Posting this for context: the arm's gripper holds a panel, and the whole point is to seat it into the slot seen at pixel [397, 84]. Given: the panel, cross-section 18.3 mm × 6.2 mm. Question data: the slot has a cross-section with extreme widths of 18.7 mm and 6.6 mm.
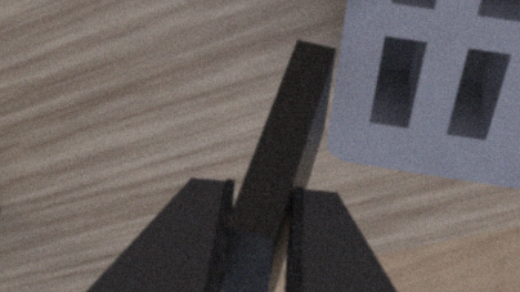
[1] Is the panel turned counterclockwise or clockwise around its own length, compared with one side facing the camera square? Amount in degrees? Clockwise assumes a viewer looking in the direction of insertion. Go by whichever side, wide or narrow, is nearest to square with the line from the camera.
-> 8° counterclockwise
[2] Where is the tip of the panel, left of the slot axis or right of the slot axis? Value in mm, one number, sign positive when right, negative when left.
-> -14
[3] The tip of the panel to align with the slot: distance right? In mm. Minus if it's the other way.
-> +14
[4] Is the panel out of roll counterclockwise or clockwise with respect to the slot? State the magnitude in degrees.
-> 1° clockwise
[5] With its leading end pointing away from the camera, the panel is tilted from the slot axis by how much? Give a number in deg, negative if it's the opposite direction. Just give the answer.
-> -2
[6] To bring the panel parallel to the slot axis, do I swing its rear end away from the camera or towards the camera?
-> towards
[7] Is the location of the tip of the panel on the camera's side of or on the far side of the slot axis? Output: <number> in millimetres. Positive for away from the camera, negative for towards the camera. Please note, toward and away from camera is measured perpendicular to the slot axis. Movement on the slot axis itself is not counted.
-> +1
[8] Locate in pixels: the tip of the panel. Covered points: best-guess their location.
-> (311, 85)
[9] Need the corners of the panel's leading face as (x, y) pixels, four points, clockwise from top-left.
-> (297, 38), (336, 47), (324, 128), (288, 120)
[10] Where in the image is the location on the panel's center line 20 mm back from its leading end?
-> (279, 180)
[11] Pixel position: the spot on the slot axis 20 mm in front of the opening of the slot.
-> (391, 177)
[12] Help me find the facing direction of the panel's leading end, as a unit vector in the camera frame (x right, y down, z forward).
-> [0.25, -0.58, 0.77]
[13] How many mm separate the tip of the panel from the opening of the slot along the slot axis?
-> 2 mm
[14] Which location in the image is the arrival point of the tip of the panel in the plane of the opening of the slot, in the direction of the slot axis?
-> (312, 78)
